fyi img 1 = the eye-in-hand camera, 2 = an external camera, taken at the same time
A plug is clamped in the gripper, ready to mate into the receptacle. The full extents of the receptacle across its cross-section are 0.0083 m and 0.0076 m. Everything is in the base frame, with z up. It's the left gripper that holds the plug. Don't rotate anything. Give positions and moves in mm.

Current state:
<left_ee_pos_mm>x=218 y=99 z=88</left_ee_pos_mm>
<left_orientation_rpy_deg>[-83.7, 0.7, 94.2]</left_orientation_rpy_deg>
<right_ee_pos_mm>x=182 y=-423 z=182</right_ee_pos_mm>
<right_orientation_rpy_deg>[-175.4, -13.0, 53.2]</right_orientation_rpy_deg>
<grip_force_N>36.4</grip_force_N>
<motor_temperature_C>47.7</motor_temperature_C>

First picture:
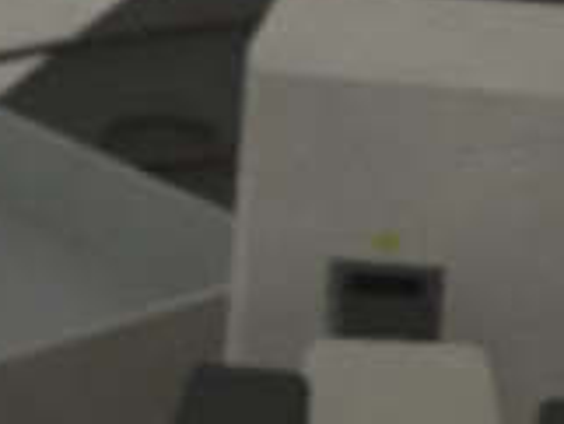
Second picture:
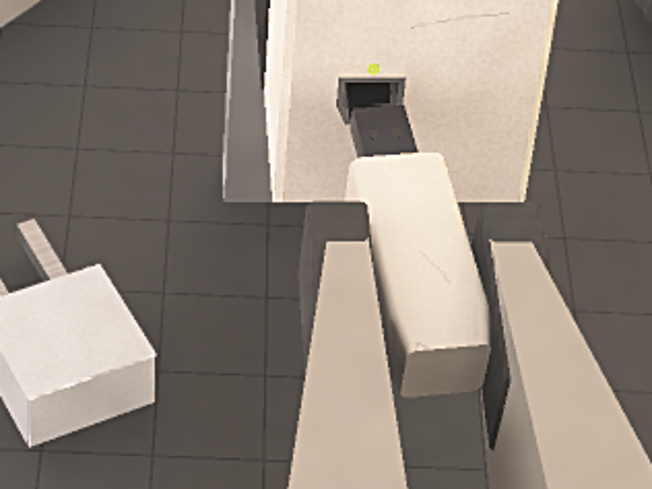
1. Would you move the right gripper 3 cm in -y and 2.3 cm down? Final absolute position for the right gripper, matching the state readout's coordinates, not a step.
x=182 y=-453 z=159
